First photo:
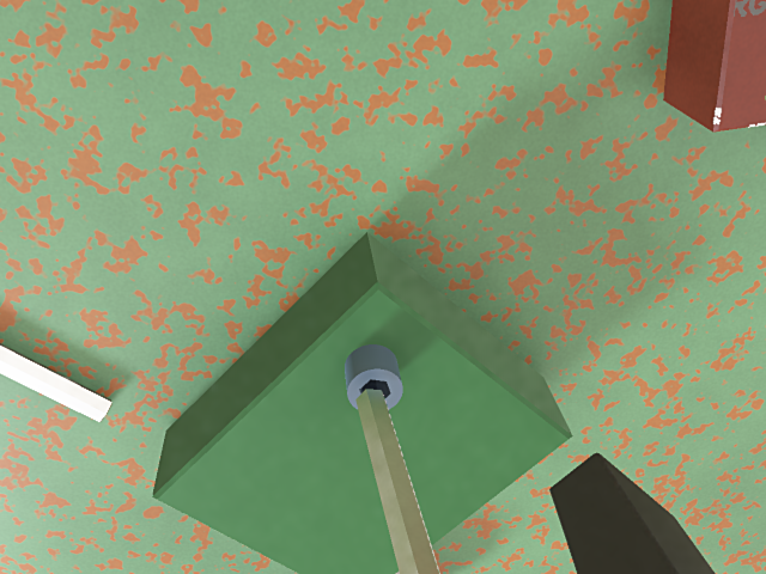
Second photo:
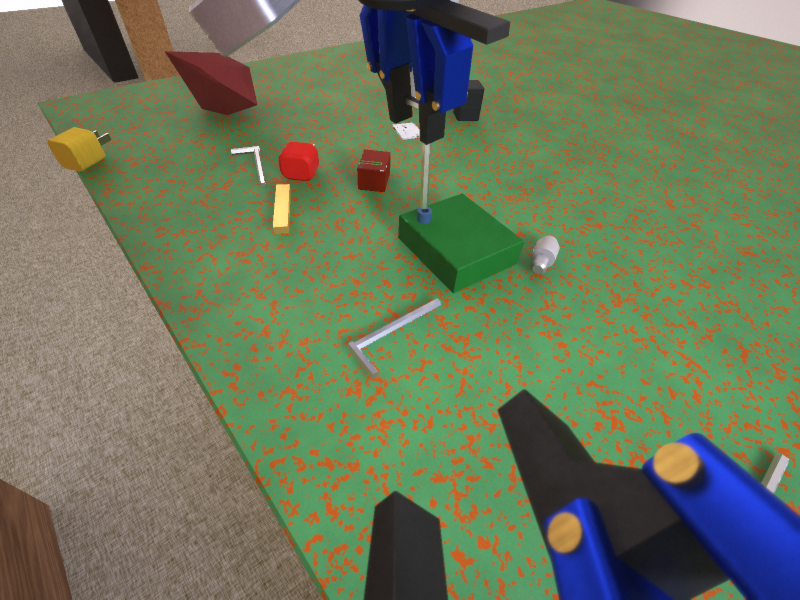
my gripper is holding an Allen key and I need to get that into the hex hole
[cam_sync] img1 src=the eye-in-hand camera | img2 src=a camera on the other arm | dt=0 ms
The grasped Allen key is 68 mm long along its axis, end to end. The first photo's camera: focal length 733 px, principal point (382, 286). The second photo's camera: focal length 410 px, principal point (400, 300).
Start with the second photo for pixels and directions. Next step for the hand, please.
Swing the Allen key's rear end 3 deg right and 4 deg toward the camera, pivoting on its tip. Move the Allen key 0.8 mm right and 1.0 mm away from the camera. Then push it straight in.
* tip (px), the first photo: (370, 399)
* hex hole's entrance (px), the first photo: (375, 391)
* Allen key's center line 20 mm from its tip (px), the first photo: (391, 474)
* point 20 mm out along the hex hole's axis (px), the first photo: (388, 469)
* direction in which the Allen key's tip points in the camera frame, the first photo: [-0.18, -0.44, 0.88]
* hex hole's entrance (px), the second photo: (424, 210)
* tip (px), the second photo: (423, 207)
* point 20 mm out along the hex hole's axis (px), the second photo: (427, 185)
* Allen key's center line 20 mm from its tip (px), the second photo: (425, 180)
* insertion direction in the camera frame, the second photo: [-0.04, 0.68, 0.73]
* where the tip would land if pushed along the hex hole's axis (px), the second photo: (423, 211)
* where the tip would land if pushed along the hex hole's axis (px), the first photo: (369, 389)
